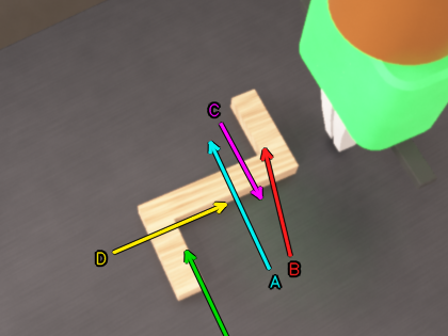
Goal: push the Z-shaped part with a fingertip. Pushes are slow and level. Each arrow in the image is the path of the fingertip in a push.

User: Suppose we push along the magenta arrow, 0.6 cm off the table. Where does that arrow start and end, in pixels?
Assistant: From [221, 124] to [260, 197]

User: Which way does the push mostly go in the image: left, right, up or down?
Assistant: down

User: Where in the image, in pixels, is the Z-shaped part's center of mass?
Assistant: [218, 189]

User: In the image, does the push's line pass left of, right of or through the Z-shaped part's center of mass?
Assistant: Right of it

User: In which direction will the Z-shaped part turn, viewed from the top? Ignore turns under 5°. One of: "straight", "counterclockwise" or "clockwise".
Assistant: clockwise
